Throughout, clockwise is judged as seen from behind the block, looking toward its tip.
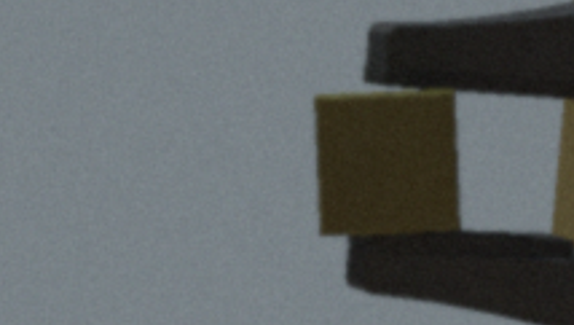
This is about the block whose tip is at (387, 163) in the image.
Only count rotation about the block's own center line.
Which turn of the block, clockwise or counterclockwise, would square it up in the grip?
Counterclockwise
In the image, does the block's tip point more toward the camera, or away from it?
Toward
